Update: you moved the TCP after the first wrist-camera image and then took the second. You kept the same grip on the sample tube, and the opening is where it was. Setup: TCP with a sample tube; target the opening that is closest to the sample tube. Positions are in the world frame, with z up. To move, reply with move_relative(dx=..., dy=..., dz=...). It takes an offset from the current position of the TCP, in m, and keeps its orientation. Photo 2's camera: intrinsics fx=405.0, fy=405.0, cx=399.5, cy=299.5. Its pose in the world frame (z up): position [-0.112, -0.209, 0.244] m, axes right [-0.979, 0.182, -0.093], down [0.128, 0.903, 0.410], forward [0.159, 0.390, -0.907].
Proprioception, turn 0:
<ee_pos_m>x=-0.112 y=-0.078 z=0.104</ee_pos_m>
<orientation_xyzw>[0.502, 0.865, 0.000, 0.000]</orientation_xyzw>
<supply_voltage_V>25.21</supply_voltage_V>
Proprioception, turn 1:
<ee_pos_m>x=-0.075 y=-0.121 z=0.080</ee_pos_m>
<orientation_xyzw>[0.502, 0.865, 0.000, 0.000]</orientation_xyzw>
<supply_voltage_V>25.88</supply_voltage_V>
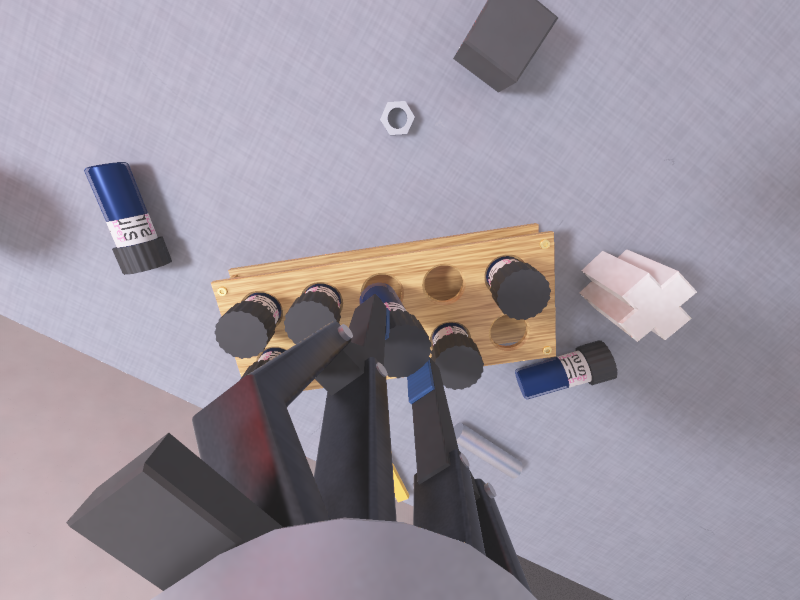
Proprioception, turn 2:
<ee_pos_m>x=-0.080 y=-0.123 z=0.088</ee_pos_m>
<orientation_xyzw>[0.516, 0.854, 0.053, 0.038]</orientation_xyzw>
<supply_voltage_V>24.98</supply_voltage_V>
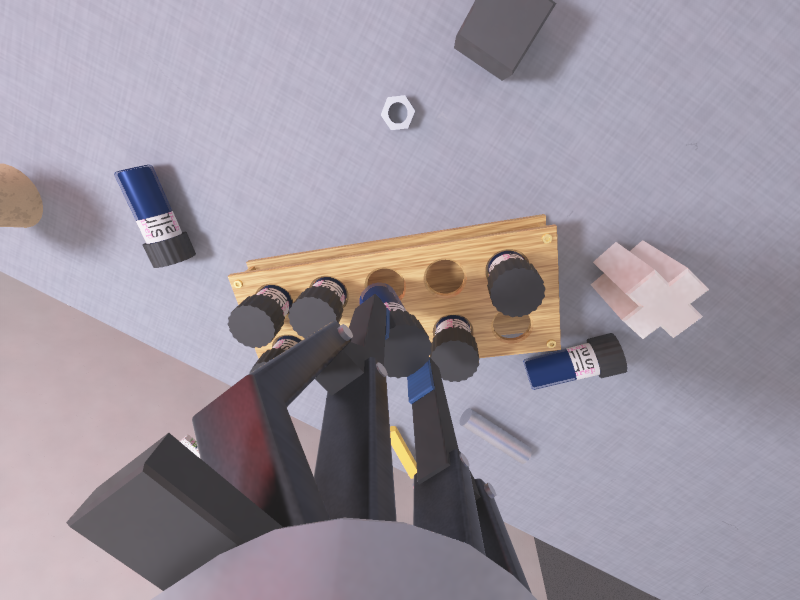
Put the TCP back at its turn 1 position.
move_relative(dx=0.005, dy=0.002, dz=-0.008)
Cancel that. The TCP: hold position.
move_relative(dx=0.000, dy=0.000, dz=0.000)
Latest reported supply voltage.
24.98 V
